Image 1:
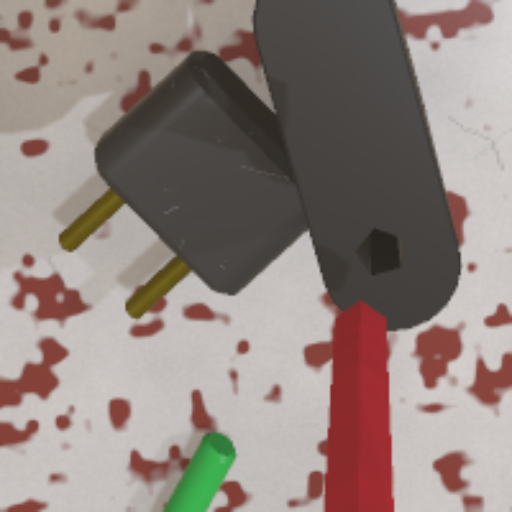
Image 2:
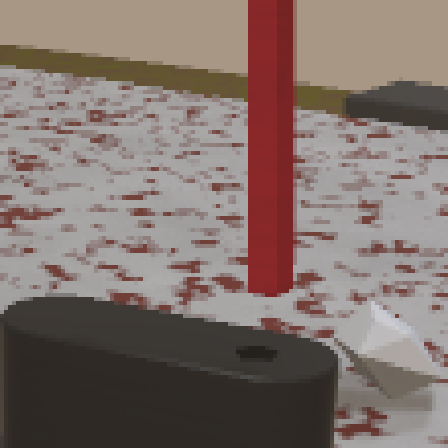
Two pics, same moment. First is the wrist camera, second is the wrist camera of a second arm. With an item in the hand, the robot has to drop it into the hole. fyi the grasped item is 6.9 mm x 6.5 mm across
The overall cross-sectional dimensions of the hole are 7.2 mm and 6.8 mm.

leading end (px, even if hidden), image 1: (360, 324)
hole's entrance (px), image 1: (380, 252)
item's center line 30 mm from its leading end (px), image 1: (359, 478)
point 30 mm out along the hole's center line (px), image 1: (391, 379)
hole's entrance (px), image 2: (257, 353)
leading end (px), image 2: (269, 291)
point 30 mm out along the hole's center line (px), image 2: (265, 163)
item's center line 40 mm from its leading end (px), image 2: (268, 20)
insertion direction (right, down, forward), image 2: [-0.01, 0.95, 0.31]
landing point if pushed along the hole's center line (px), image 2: (265, 365)
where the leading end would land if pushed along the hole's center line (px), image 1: (358, 279)
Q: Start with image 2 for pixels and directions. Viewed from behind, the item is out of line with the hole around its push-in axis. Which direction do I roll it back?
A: Counterclockwise
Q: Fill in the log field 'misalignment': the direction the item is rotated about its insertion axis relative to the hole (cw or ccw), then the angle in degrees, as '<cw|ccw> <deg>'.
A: cw 15.2
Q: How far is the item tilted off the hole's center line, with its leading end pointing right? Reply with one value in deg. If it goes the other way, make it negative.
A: 2.4
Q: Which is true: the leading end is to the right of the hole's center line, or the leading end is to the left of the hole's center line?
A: right
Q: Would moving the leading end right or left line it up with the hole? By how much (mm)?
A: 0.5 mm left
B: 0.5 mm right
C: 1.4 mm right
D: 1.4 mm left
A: D
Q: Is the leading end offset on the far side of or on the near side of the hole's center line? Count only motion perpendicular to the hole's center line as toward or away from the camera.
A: near side
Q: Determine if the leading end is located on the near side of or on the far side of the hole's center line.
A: near side
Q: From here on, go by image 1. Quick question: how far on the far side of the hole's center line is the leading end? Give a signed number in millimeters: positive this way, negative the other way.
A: 3.9
